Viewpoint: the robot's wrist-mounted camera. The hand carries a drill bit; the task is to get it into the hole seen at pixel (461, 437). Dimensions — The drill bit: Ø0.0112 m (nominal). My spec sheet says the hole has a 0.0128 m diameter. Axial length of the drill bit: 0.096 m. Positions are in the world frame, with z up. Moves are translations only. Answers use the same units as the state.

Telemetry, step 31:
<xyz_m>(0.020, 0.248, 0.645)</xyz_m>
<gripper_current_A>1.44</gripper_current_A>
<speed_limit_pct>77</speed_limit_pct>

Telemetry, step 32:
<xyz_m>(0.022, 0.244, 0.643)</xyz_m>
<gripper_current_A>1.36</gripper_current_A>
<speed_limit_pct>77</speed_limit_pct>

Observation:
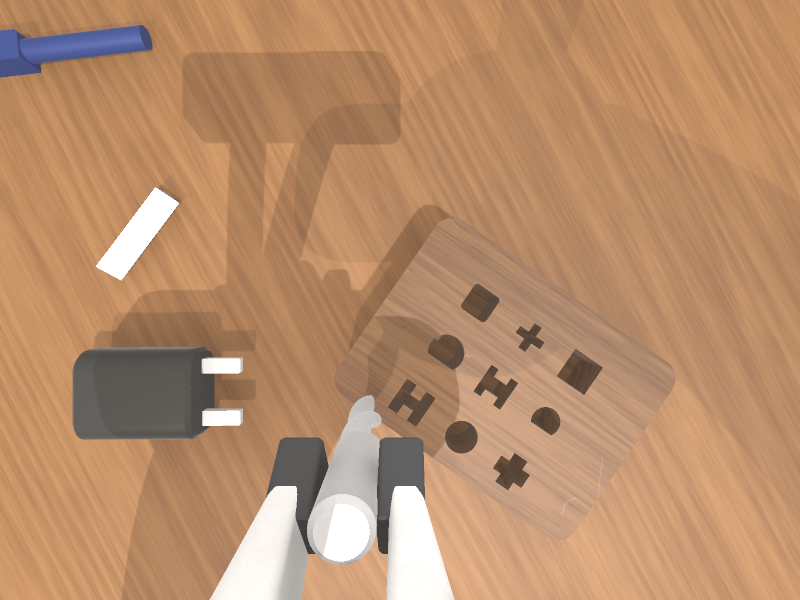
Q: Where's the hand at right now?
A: (0.022, 0.244, 0.643)
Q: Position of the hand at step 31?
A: (0.020, 0.248, 0.645)
